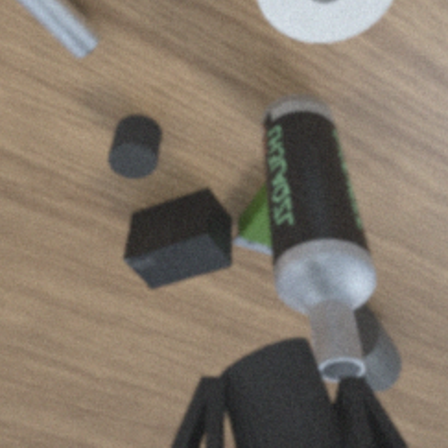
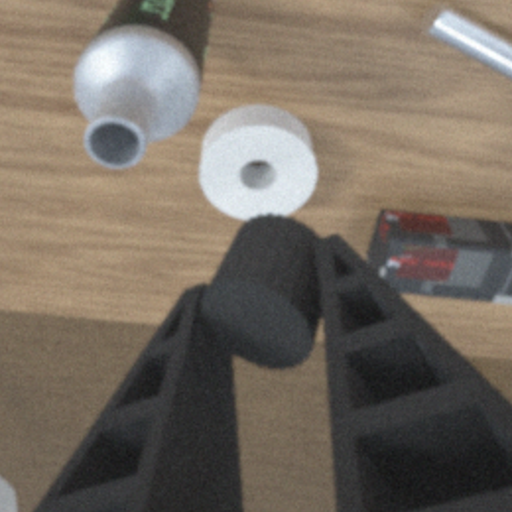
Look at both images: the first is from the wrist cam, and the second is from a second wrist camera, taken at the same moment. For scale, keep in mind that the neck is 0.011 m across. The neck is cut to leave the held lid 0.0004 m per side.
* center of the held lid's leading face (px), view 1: (264, 360)
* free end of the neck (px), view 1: (341, 370)
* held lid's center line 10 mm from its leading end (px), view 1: (286, 428)
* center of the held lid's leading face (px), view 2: (283, 255)
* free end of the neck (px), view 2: (114, 144)
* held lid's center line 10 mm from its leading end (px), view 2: (265, 300)
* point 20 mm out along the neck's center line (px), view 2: (82, 224)
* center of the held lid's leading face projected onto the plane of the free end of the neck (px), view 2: (279, 213)
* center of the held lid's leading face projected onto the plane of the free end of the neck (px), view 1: (260, 302)
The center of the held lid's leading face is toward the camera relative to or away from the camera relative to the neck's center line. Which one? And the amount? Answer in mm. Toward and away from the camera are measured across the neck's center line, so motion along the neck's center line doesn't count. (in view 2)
12 mm away
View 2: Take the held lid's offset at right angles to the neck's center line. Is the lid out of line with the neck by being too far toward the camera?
No
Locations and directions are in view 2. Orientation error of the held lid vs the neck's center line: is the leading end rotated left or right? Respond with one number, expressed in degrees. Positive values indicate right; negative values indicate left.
+20
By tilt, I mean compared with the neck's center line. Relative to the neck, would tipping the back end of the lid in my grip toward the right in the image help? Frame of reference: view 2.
Yes
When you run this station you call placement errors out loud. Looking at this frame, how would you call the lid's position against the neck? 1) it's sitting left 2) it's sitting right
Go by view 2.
2
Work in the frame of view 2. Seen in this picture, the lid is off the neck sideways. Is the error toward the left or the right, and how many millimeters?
Toward the right, 32 mm
